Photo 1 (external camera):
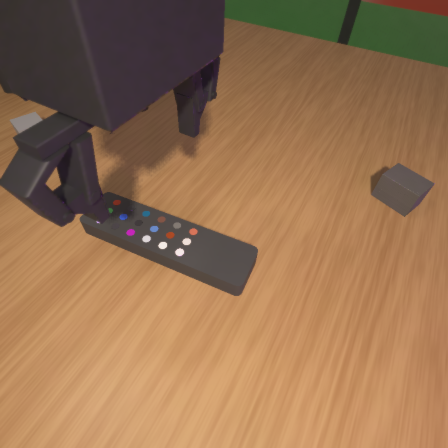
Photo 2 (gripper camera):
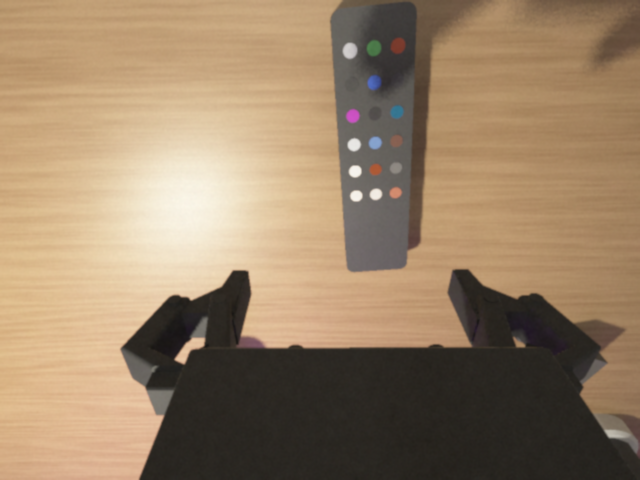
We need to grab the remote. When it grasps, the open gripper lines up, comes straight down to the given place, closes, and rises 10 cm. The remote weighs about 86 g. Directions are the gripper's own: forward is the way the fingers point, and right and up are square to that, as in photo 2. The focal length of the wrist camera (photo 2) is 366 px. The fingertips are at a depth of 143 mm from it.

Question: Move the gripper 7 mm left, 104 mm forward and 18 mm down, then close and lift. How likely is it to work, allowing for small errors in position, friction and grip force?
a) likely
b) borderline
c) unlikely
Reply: c
